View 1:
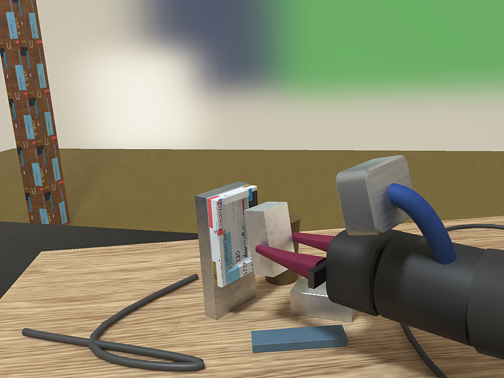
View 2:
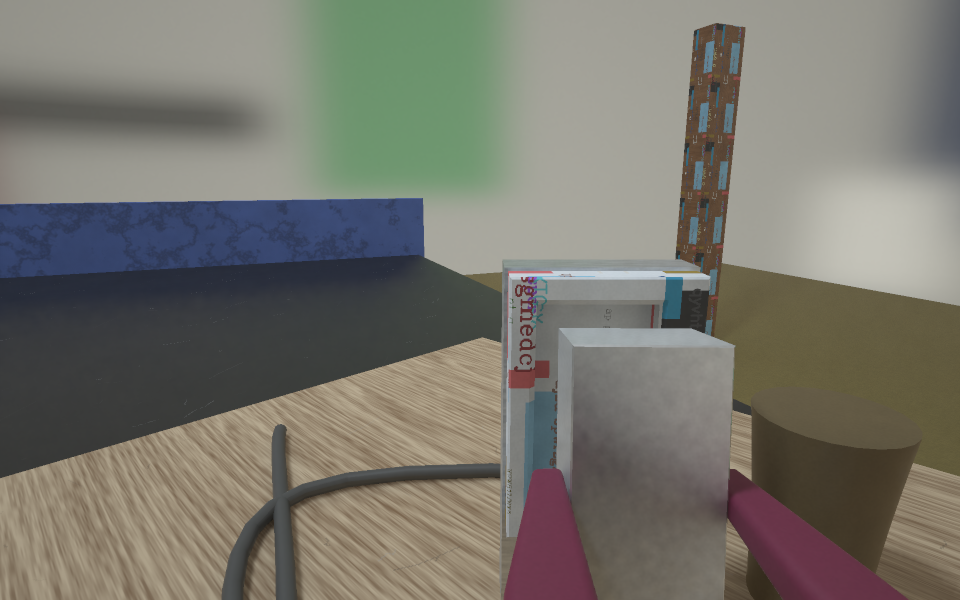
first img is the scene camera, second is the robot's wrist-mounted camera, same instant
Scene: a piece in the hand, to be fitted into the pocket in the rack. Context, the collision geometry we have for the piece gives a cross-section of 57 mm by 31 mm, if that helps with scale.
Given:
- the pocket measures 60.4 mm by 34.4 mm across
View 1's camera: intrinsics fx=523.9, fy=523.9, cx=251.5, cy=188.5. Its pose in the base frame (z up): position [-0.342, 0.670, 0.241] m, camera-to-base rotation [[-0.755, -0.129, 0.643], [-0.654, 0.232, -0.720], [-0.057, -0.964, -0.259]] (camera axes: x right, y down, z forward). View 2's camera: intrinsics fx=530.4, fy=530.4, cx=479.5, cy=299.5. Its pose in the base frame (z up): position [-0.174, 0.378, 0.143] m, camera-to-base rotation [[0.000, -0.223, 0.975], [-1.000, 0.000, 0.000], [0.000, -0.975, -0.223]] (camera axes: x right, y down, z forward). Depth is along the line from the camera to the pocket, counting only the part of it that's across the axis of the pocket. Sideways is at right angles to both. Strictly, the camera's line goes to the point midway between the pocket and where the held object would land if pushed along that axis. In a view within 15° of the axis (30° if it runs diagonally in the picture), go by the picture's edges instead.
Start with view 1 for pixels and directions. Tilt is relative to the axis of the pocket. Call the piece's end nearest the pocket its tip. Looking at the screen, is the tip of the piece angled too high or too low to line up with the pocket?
Too low
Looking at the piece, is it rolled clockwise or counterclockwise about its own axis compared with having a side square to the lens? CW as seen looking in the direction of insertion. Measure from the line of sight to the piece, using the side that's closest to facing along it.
counterclockwise
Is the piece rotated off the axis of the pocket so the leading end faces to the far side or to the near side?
far side
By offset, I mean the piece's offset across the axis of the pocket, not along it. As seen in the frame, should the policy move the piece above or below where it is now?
Below
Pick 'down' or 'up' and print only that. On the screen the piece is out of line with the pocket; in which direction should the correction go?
down
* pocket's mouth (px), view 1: x=238, y=234
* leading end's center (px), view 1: x=260, y=237
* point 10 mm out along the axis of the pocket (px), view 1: x=246, y=236
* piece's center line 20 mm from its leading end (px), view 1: x=277, y=238
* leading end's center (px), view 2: x=621, y=445
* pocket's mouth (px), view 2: x=594, y=407
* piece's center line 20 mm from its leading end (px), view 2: x=644, y=481
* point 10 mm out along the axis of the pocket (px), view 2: x=602, y=423
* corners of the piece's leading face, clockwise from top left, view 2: x=558, y=327, x=691, y=328, x=682, y=560, x=554, y=557
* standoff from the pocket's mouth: 26.1 mm
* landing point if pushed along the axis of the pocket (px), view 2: x=597, y=401
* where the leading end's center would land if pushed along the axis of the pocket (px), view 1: x=238, y=231
